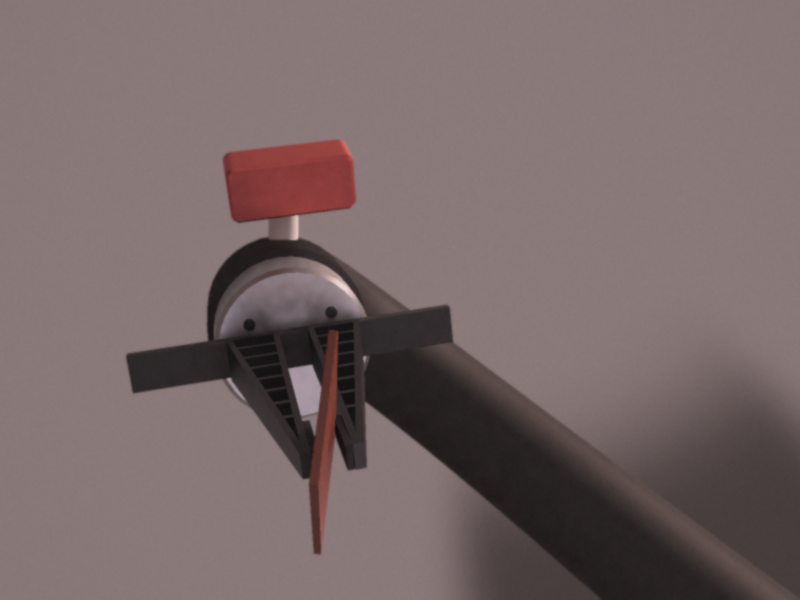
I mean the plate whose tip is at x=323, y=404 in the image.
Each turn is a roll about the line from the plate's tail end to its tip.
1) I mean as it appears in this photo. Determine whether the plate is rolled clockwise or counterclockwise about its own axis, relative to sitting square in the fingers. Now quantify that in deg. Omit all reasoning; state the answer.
Clockwise, 17°

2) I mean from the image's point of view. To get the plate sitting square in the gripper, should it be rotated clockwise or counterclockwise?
Counterclockwise

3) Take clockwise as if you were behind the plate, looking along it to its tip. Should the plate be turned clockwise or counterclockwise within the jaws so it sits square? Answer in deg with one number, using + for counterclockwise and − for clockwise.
-17
